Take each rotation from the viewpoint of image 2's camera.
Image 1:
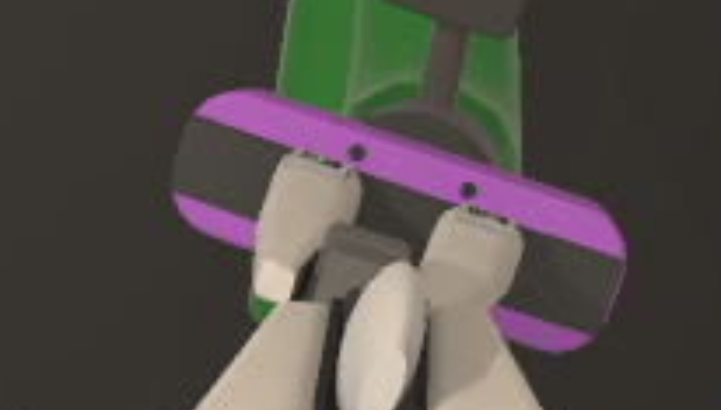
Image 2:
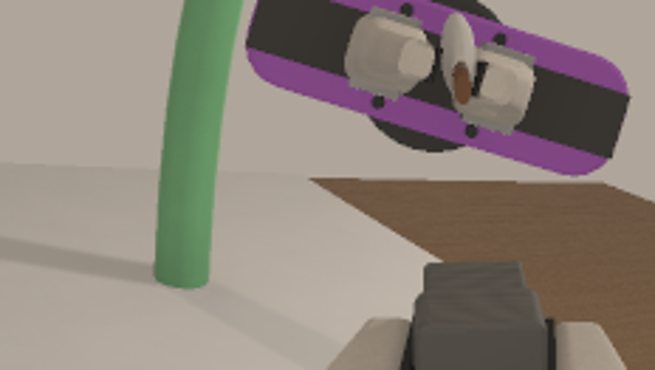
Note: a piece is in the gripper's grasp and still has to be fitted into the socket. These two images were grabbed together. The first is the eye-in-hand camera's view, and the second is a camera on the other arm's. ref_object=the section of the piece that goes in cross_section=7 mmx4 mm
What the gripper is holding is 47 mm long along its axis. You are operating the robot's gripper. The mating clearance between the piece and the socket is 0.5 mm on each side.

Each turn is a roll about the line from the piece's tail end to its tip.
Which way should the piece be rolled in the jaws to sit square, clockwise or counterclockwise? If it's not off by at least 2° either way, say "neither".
Clockwise

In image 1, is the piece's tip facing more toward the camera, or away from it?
Away
